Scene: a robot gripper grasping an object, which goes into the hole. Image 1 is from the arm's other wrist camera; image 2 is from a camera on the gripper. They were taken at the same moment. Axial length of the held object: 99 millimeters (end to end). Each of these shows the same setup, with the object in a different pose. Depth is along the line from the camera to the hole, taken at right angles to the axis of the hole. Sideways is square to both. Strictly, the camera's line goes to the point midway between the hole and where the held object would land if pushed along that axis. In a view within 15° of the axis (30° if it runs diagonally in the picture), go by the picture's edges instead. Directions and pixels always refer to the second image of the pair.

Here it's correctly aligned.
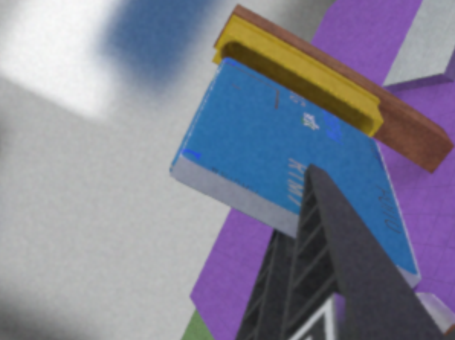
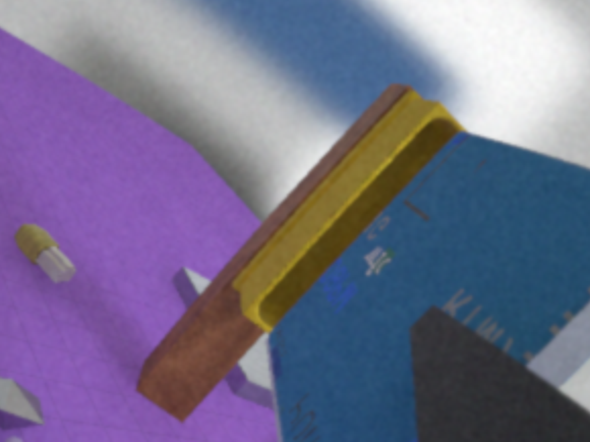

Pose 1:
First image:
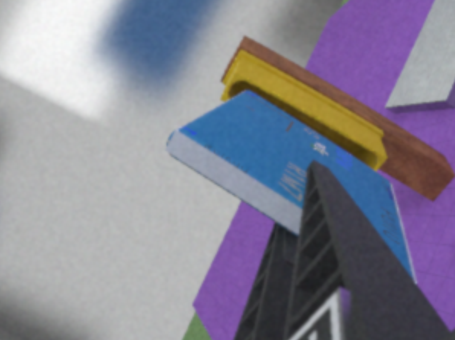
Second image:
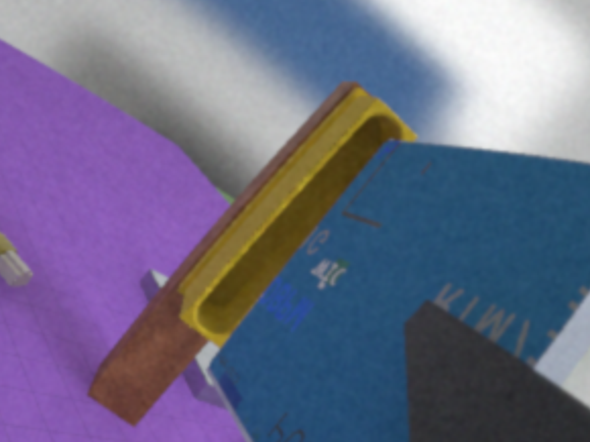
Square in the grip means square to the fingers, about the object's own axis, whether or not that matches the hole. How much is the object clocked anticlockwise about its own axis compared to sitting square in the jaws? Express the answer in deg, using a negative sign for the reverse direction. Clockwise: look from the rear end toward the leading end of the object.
1

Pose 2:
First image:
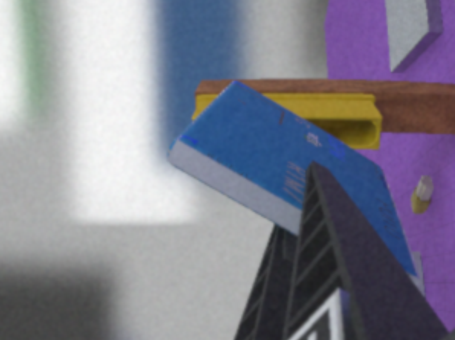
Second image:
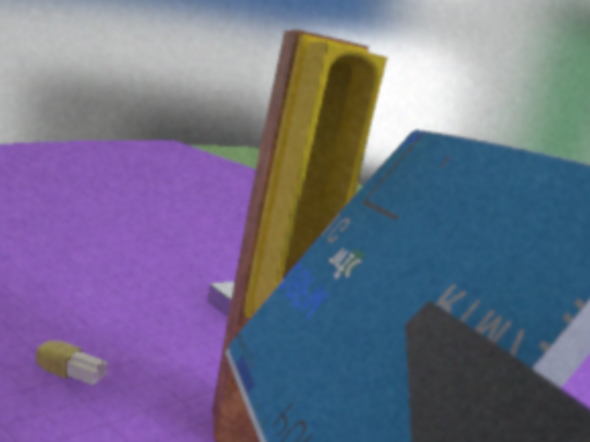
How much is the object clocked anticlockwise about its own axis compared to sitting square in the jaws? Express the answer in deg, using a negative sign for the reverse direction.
1

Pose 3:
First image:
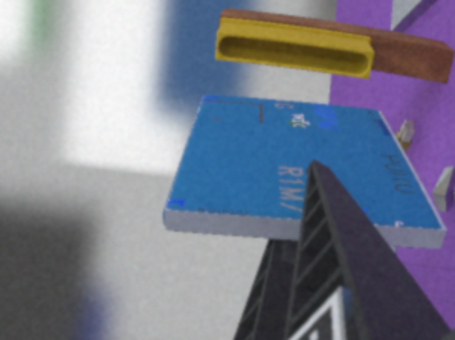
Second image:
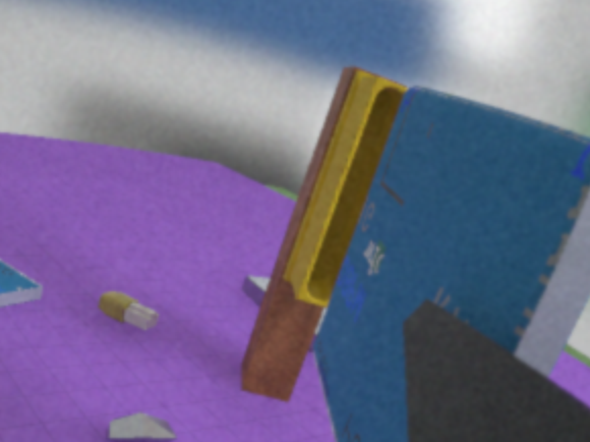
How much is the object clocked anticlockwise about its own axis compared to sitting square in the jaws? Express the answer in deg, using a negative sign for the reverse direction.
25

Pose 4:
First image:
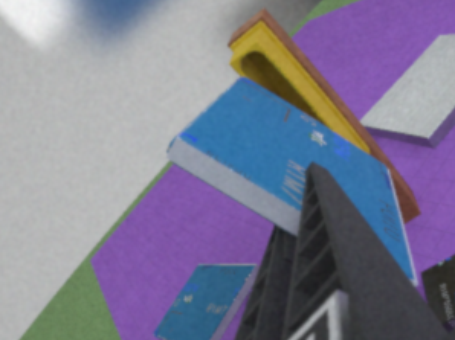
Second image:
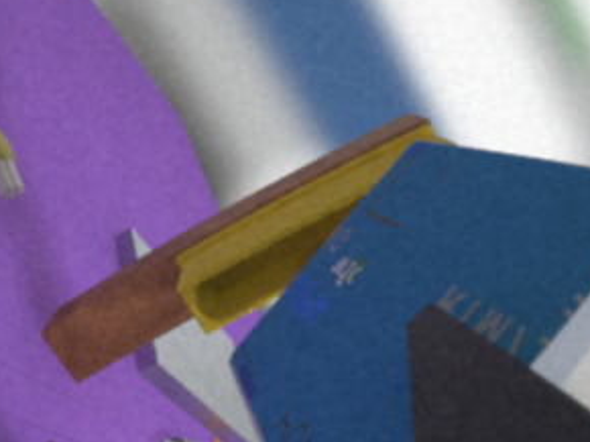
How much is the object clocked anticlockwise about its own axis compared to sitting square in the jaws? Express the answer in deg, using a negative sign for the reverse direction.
0

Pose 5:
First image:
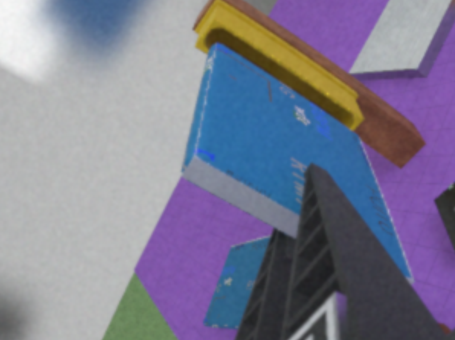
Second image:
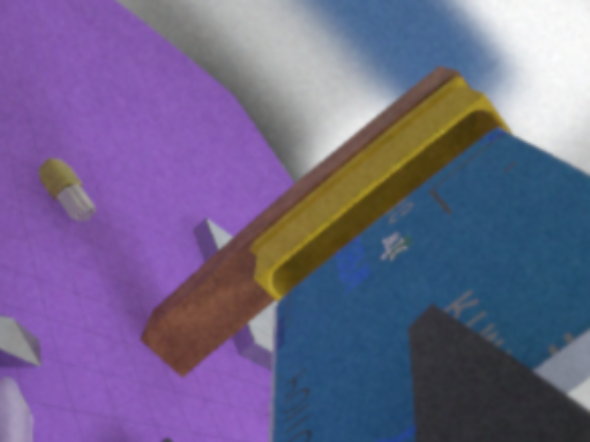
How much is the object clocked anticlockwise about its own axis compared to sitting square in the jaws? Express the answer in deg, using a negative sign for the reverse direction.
-6
